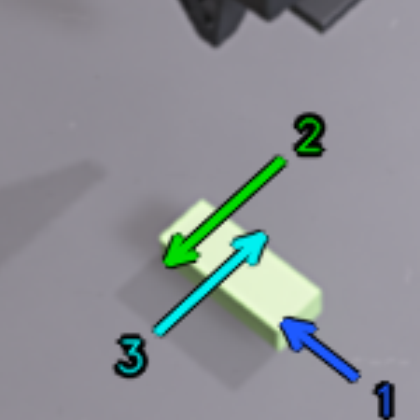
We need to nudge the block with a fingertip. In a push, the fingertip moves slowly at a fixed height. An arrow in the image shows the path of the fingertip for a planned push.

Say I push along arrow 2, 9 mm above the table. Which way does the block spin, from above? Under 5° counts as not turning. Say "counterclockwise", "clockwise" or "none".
counterclockwise
